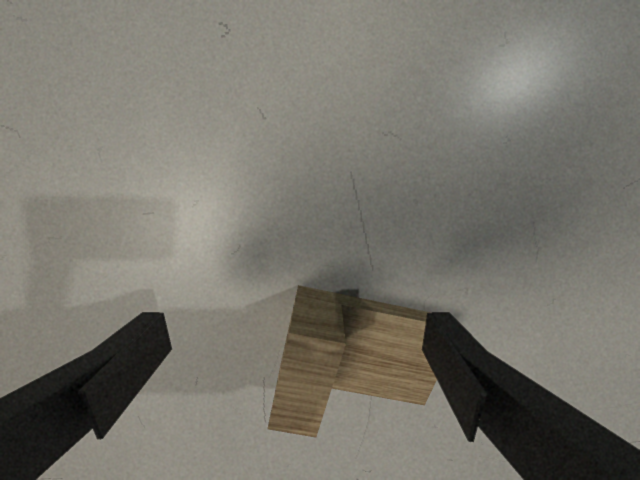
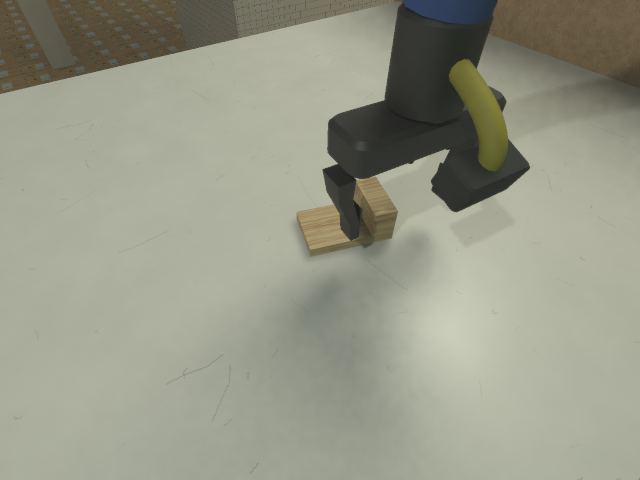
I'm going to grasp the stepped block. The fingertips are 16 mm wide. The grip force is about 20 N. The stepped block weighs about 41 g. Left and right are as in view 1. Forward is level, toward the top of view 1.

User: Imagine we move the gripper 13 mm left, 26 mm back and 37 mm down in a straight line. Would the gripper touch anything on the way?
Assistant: Yes.
